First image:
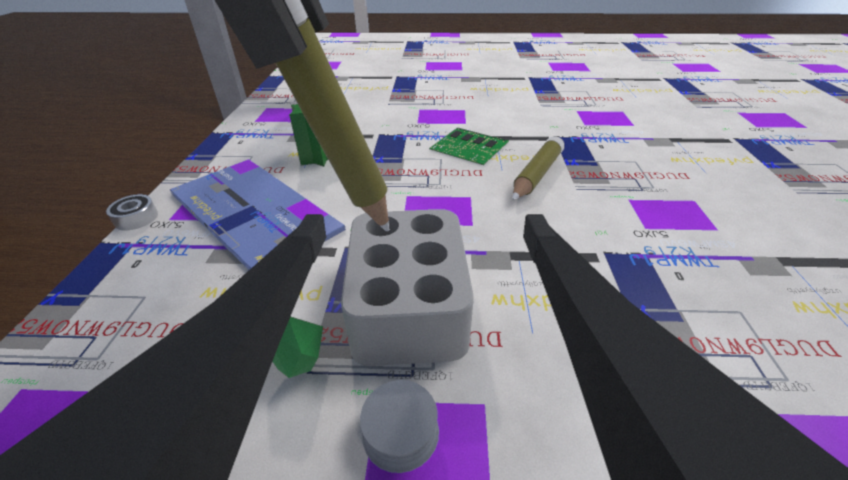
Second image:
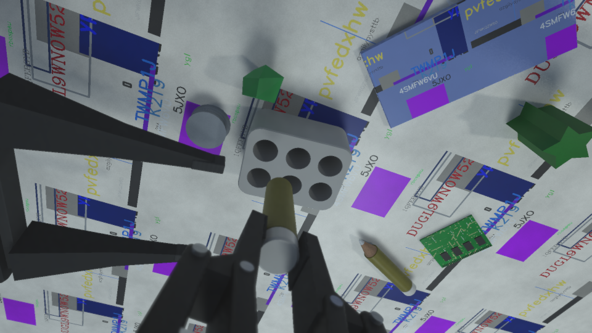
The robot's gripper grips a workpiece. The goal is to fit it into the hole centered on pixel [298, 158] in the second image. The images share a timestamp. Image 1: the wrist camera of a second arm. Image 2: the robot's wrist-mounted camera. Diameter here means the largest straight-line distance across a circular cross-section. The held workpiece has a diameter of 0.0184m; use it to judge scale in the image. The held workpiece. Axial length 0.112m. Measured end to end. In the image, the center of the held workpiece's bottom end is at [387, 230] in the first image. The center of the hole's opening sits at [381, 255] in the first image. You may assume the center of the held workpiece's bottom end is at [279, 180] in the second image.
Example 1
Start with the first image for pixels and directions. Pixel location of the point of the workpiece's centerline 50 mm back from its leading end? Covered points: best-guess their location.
[345, 147]
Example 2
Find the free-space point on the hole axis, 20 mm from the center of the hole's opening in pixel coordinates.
[378, 228]
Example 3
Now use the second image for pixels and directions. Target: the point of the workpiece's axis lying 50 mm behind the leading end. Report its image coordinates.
[278, 203]
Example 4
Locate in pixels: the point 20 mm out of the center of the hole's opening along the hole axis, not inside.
[297, 171]
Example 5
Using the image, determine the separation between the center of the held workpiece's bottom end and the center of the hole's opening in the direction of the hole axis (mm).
28.8 mm
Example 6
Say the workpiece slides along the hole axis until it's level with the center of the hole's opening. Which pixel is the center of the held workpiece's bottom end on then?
[281, 160]
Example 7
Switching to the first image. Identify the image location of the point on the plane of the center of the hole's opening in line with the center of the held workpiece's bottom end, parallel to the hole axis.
[391, 270]
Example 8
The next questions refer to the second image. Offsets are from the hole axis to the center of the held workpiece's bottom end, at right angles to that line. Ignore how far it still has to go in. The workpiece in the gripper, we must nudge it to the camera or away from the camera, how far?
To the camera, 3.3 mm.
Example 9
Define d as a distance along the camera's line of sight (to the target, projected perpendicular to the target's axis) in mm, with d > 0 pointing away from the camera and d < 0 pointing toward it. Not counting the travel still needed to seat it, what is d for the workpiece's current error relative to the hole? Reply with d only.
3.3
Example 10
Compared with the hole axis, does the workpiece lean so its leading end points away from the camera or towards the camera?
away
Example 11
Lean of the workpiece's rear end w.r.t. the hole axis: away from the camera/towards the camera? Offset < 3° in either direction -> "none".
towards
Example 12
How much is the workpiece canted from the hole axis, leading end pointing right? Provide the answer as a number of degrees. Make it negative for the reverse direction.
-3
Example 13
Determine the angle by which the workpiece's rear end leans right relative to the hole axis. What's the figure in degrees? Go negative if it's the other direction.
3
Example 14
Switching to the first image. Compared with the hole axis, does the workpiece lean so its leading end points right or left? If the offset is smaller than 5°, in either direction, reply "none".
right
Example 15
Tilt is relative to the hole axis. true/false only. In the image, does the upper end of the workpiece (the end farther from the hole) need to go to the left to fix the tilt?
false
